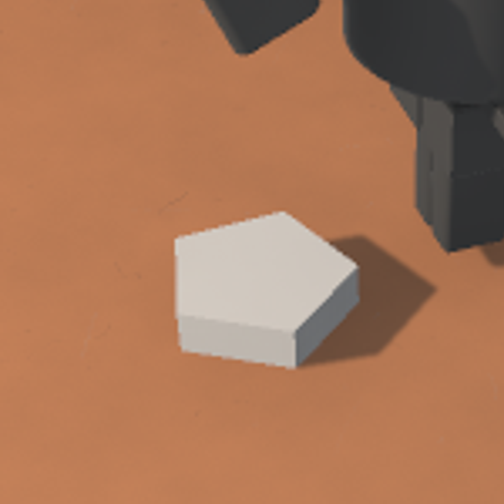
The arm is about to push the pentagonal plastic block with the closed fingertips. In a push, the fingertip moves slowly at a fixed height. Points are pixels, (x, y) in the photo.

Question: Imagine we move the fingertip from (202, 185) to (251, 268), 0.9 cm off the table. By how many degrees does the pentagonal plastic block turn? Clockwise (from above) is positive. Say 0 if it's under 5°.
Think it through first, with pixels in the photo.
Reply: In the photo, it goes mostly down.
The center of mass is at (259, 289). Projected to the push's height, it's at (258, 283).
The push's line passes through the center of mass.
Pushing down, through the center of mass, slides it with almost no turn.
Answer: 0
